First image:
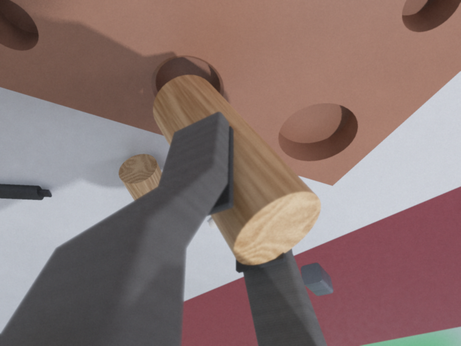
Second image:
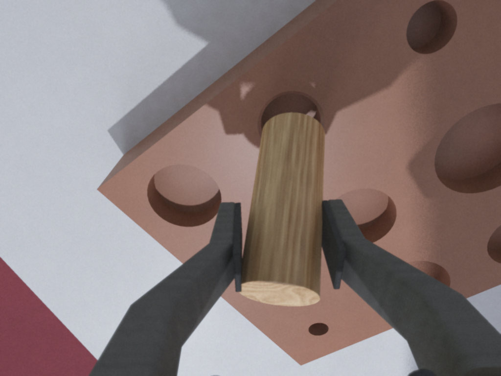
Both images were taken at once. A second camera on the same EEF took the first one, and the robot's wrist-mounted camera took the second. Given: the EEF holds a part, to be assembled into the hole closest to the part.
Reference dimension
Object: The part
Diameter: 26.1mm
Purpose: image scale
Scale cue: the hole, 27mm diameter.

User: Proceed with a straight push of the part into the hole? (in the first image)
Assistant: No. Tilt the part's rear end 24 degrees left and 13 degrees away from the camera, pivoting on its tip. Then guide it straight in.
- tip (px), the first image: [185, 106]
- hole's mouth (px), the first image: [188, 88]
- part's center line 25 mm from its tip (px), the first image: [212, 141]
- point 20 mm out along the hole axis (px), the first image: [183, 120]
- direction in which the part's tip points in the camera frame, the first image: [-0.46, -0.61, 0.64]
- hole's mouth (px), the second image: [290, 124]
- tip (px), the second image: [293, 135]
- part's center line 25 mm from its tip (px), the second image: [288, 184]
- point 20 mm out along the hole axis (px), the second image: [294, 142]
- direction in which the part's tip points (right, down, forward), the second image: [0.13, -0.84, 0.52]
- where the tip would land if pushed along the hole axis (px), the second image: [290, 124]
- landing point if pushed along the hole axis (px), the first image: [188, 88]
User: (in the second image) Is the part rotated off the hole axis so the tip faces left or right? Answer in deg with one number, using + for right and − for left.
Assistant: +13
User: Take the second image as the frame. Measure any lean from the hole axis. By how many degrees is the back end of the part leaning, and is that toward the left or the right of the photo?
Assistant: 13°, toward the left.
